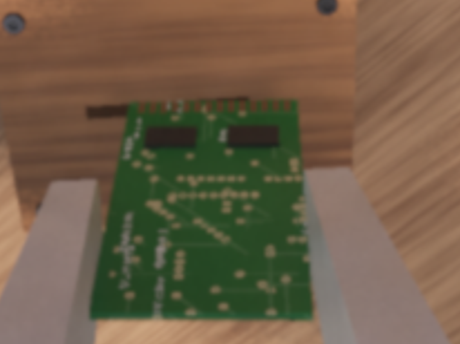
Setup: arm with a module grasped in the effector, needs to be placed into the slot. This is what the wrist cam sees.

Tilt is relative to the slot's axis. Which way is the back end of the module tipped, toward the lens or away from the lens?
Away from the lens
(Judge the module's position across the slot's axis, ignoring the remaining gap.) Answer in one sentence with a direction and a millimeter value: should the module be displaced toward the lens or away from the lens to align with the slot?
It should be displaced 7 mm away from the lens.
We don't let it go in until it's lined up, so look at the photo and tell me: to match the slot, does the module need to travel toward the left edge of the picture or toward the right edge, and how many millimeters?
Toward the left edge, 9 mm
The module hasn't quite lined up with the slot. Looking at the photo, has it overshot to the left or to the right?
It has overshot to the right.
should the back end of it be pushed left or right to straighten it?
right
